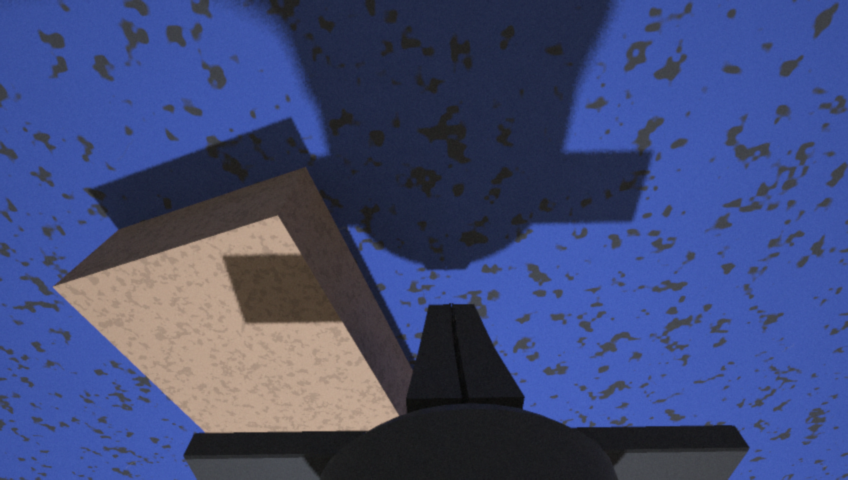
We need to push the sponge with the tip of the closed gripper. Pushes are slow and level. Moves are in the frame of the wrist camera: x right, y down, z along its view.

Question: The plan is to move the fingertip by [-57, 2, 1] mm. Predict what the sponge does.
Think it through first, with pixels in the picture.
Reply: The push goes from [450, 321] to [274, 326].
In the picture, it goes mostly left.
The center of mass is at [277, 346]. Projected to the push's height, it's at [271, 363].
The push's line passes above the center of mass.
Pushing left, above the center of mass, turns it counterclockwise.
Answer: It slides, and turns counterclockwise by about 15° (seen from above).

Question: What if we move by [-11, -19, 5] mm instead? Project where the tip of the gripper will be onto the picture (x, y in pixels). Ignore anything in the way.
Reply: [418, 262]
